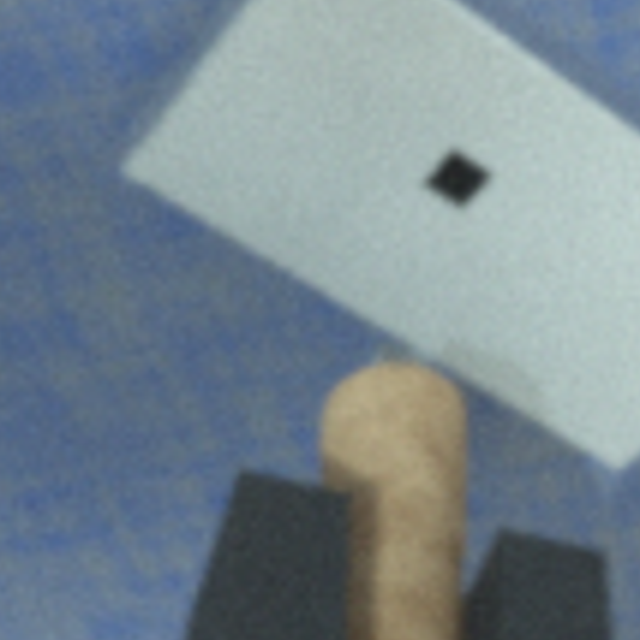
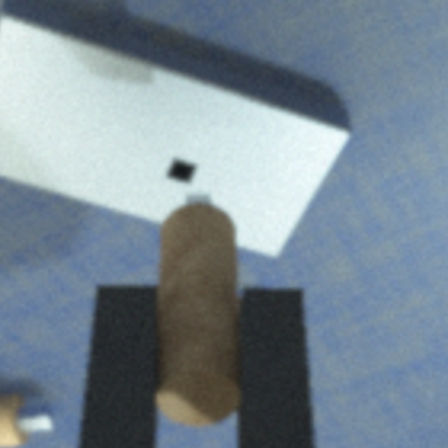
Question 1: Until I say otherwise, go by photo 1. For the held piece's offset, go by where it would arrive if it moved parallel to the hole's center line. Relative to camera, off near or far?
Far
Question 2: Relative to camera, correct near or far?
Near
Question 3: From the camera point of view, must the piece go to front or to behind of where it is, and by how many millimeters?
To front, 5.4 mm
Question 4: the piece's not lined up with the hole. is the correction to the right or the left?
to the right
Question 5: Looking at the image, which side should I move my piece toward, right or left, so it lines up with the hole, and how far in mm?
Right, 4.5 mm
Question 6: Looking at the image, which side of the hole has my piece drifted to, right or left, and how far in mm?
Left, 4.5 mm
